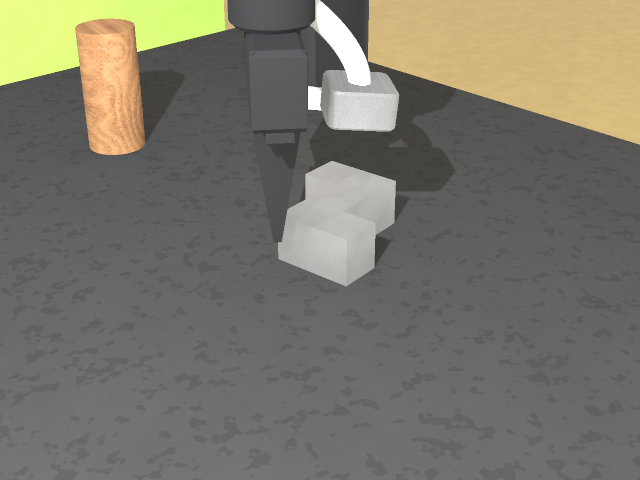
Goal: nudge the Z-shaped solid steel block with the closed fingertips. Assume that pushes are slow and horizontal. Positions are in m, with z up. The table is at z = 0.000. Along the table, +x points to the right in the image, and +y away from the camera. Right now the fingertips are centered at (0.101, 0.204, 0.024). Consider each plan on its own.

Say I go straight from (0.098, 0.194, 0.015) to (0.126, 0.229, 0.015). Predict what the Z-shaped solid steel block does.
It slides along with almost no turn.

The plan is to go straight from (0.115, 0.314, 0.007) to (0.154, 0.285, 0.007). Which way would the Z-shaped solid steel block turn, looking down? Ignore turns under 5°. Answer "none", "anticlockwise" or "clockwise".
clockwise

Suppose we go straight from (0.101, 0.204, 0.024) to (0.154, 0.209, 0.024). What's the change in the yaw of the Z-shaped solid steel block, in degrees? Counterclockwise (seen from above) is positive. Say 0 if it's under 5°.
30

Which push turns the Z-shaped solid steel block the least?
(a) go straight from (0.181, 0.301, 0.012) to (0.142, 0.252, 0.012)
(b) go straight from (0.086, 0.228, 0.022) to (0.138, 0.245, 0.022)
(a)

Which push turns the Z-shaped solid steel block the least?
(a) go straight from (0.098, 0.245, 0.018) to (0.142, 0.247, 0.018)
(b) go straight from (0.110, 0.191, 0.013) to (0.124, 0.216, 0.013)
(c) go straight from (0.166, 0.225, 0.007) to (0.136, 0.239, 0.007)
(b)

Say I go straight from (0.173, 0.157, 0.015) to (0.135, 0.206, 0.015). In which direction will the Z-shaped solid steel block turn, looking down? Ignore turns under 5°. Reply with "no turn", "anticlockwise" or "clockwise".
clockwise
